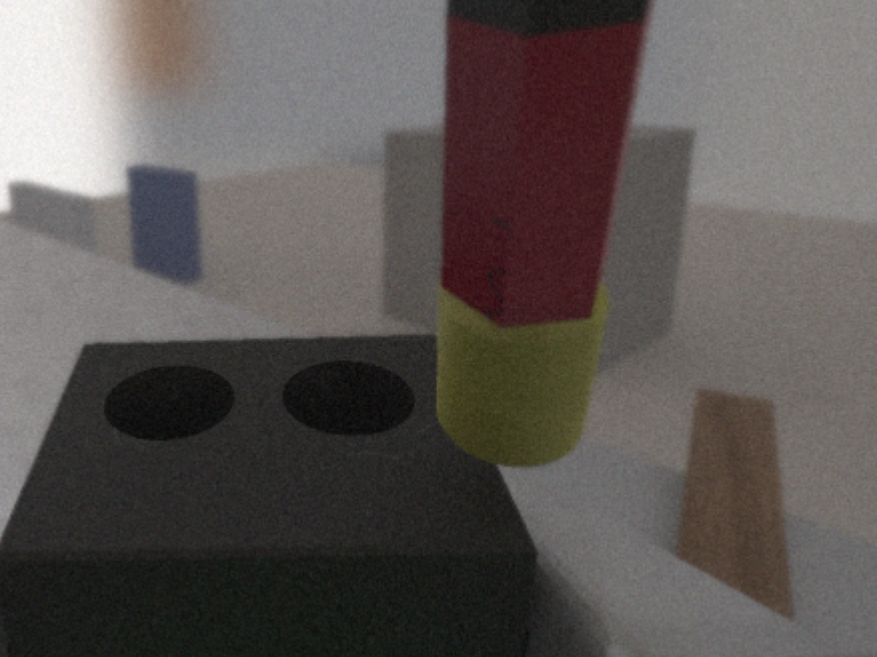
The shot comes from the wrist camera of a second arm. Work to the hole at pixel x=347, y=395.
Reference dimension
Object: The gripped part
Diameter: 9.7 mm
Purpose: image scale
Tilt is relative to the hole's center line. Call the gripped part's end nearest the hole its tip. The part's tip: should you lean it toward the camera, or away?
toward
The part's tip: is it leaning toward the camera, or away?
away
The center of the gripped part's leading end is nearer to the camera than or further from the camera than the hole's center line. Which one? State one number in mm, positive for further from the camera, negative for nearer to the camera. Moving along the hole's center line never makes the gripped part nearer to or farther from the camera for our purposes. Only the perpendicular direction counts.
-5.6
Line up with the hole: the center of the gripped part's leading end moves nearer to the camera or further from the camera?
further
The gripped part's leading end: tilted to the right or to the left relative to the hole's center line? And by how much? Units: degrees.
3° right
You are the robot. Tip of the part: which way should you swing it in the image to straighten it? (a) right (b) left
b
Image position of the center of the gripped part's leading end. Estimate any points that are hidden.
[507, 420]
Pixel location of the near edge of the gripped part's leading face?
[510, 464]
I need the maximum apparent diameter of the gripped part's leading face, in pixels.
117
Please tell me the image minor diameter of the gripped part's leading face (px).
82
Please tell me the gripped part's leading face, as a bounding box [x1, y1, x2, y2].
[451, 380, 566, 464]
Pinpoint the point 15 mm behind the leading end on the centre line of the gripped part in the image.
[525, 246]
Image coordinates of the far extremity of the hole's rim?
[355, 361]
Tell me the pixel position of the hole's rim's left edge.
[283, 388]
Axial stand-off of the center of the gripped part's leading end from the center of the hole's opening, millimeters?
3.2 mm
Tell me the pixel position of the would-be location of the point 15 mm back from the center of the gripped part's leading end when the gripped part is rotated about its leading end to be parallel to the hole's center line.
[533, 219]
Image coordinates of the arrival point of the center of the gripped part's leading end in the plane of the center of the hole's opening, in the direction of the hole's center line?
[502, 457]
